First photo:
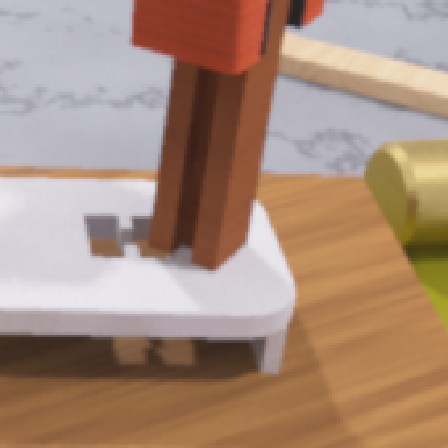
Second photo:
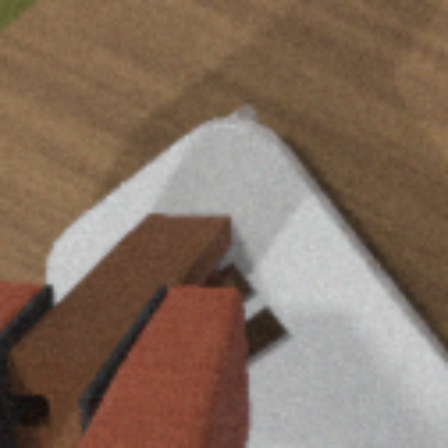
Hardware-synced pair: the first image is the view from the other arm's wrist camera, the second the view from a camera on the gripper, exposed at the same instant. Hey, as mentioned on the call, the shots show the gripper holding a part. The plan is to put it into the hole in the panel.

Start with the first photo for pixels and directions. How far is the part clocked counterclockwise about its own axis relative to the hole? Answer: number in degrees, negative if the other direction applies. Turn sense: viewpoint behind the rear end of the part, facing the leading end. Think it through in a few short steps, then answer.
Across its leading end, its midline runs from (165, 232) to (231, 257)
Matched to the hole, that would run from (161, 243) to (234, 246)
So it's rolled about 36° clockwise
So: -36

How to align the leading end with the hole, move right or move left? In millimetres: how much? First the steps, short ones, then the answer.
Leading end at (197, 244), hole at (128, 236)
Gap along the axis ≈ 0.3 mm
Pushed straight in, it lands at (197, 246)
Its miss has a component of 69.6 px right
Scale that way ≈ 5.84 px/mm
Offset = 69.6 / 5.84 = 11.9 mm
So: Left, 11.9 mm

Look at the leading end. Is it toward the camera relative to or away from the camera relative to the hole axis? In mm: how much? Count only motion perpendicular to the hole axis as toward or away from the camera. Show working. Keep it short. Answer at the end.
The first photo: leading end at (197, 244), hole at (128, 236)
The second photo: leading end at (190, 256), hole at (226, 325)
Let g be the gap along the axis, d the offset away from the first photo's camera, and s the offset to the right in the first photo
s ≈ 11.9 mm
In the first photo it looks -0.1 mm out along the axis: 0.87 g + 0.5 d - 0.01 s = -0.1
In the second photo it looks -9.6 mm across the axis (right is positive): -0.57 d - 0.82 s = -9.6
Solving: g = 0.2 mm, d = -0.3 mm
So: Toward, 0.3 mm
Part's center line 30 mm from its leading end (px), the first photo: (222, 85)
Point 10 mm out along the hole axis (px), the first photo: (134, 185)
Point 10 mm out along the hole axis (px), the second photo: (212, 350)
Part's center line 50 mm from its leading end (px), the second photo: (87, 386)
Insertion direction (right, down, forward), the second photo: [-0.03, -0.26, 0.97]
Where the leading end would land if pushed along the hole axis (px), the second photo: (191, 255)

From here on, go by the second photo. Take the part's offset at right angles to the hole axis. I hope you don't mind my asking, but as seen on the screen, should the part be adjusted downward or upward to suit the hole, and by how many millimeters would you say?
Downward, 11.0 mm

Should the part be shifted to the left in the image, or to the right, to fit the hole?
It should be shifted to the right.

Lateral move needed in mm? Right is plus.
4.5 mm
